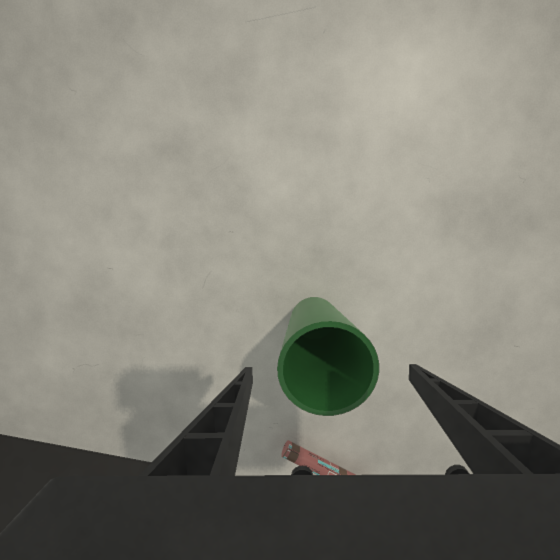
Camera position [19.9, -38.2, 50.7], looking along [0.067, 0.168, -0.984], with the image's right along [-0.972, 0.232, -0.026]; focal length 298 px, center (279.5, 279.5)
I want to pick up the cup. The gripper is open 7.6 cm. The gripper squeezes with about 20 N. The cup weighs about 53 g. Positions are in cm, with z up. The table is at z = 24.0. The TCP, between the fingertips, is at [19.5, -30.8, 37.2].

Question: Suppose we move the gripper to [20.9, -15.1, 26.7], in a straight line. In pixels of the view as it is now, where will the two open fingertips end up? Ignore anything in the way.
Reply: [293, 474] and [375, 474]

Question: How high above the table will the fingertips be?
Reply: 2.7 cm

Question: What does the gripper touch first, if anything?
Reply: Nothing
